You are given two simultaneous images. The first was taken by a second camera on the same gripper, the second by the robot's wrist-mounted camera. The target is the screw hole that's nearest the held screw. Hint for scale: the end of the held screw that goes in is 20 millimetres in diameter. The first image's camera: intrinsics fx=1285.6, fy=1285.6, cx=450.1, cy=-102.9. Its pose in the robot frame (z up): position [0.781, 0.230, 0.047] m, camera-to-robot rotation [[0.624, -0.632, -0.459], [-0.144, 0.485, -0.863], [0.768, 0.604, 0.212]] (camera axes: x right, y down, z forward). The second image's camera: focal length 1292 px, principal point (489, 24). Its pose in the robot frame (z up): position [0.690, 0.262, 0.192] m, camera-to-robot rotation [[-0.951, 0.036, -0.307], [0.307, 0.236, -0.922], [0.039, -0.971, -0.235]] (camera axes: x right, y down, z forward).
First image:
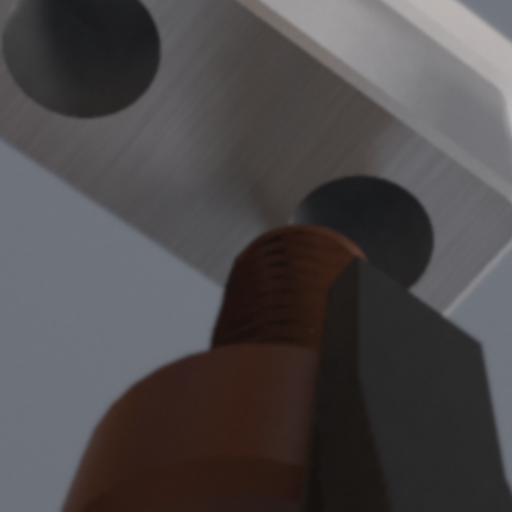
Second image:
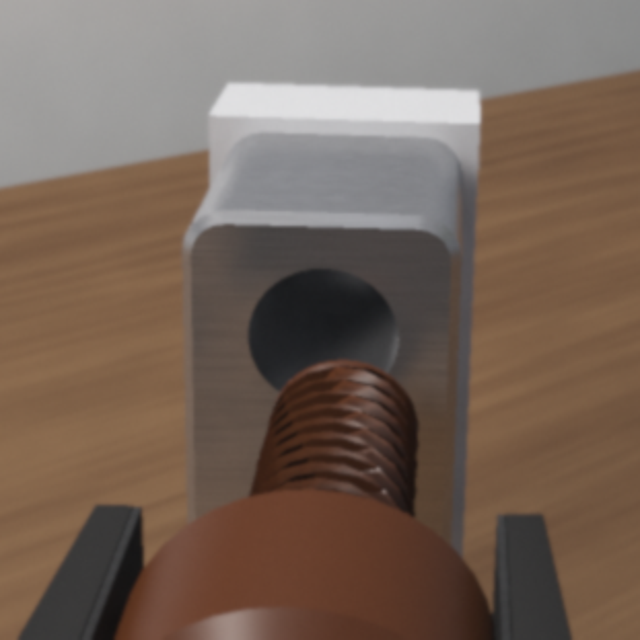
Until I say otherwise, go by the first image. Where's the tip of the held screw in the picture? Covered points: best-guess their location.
(302, 286)
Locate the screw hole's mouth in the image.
(360, 241)
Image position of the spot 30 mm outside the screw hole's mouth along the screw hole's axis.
(353, 377)
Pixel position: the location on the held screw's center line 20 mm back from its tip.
(285, 380)
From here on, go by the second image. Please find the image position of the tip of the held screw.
(344, 422)
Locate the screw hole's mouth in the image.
(323, 338)
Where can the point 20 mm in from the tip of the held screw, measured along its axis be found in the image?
(329, 519)
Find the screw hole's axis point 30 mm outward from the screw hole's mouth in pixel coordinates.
(296, 458)
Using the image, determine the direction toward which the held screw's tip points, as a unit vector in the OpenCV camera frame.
[-0.02, -0.27, 0.96]
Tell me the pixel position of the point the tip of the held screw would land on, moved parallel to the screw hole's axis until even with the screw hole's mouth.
(352, 377)
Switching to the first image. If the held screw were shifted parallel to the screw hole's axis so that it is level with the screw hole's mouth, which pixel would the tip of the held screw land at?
(308, 238)
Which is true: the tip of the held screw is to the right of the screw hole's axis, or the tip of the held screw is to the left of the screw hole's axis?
Left
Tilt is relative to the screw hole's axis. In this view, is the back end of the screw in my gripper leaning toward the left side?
Yes
